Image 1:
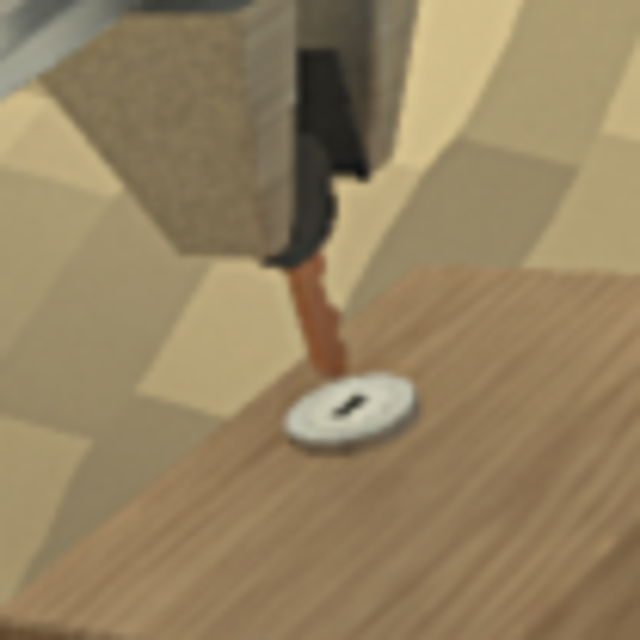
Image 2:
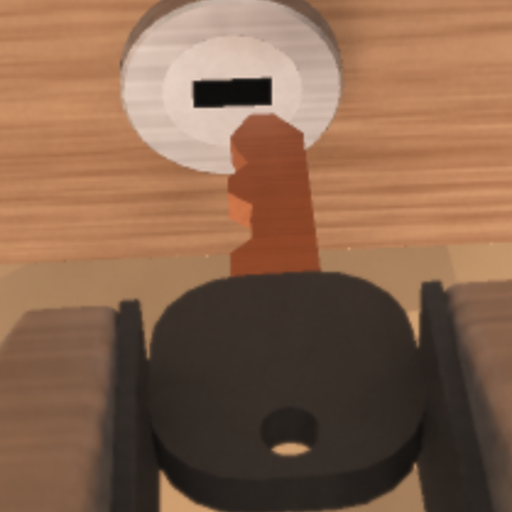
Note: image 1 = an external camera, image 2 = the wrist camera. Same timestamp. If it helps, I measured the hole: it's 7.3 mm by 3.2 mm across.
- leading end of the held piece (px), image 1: [336, 376]
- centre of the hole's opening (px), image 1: [350, 406]
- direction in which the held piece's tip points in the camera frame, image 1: [0.28, 0.92, 0.28]
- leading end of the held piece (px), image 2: [261, 126]
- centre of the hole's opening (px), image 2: [232, 92]
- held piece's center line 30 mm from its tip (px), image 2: [284, 386]
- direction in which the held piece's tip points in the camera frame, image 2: [-0.05, -0.62, 0.78]
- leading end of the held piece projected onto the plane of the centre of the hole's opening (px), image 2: [258, 80]
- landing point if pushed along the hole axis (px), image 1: [348, 414]
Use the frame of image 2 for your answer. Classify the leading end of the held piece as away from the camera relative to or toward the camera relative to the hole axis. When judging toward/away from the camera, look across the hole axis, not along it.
toward
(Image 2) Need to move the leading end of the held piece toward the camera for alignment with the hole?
no
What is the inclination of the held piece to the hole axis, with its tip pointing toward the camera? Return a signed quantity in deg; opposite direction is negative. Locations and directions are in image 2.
-2
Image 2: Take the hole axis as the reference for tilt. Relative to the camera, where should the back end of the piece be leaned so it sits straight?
Away from the camera
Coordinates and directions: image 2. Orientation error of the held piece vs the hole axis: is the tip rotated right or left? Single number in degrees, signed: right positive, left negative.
0
